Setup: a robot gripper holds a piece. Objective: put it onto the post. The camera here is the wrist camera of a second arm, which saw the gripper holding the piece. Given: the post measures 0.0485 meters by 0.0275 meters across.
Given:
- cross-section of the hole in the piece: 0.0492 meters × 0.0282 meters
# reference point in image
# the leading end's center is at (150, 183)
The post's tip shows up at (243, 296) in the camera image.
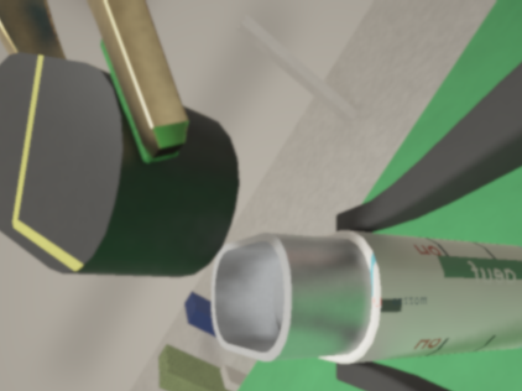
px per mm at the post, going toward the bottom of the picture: 4.2
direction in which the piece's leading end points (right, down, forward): [0.59, -0.01, 0.81]
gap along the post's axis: 21.2 mm
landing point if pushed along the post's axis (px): (242, 194)
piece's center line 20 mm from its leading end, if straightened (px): (43, 171)
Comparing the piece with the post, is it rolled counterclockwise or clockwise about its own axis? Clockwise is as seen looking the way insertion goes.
clockwise
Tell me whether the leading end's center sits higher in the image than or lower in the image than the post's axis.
higher
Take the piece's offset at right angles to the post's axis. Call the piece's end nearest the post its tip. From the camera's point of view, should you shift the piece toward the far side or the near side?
The near side
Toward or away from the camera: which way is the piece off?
Away from the camera
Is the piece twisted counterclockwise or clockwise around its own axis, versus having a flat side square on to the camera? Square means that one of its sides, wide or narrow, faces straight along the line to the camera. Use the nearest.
clockwise
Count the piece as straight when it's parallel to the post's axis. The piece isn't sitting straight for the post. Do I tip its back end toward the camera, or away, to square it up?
Away
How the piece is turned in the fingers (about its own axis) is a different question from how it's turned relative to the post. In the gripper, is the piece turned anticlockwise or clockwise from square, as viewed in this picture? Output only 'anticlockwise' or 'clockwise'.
clockwise
